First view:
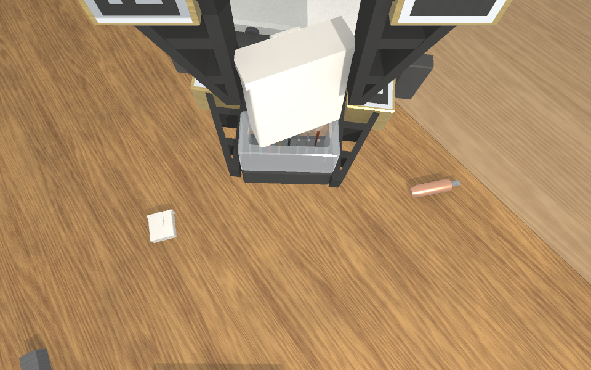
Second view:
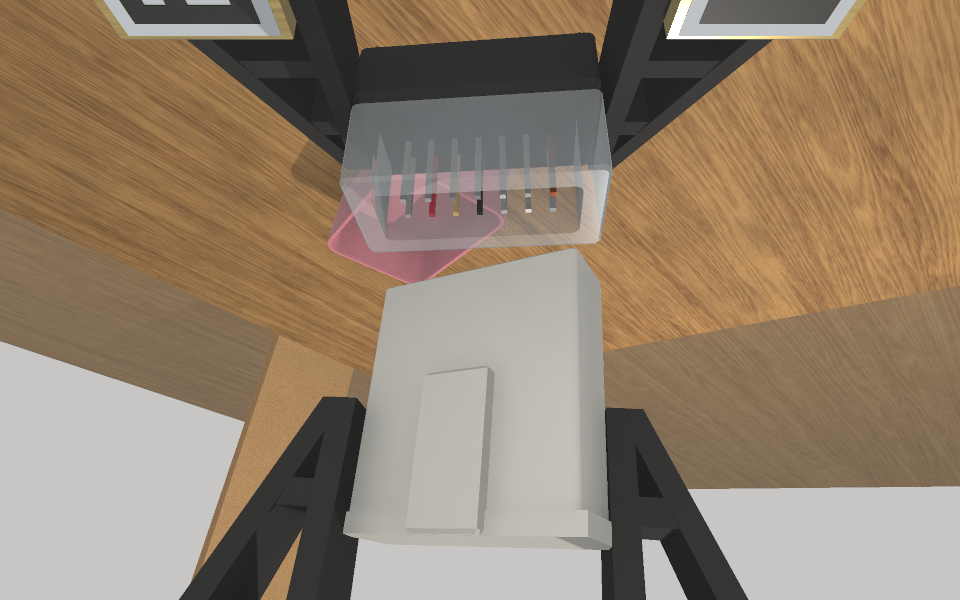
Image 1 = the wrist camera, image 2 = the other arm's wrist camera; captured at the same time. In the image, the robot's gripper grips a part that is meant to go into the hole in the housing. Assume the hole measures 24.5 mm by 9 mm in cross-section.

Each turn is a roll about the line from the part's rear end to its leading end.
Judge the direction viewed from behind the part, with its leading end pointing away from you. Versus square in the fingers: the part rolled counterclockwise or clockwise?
Counterclockwise
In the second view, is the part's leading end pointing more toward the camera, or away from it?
Away
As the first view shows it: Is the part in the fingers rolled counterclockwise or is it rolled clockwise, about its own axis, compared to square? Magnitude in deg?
23.2° counterclockwise
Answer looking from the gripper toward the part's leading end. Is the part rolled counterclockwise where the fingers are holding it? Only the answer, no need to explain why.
Yes
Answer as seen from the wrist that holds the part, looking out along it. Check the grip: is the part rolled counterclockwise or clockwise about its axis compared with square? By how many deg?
23.2° counterclockwise
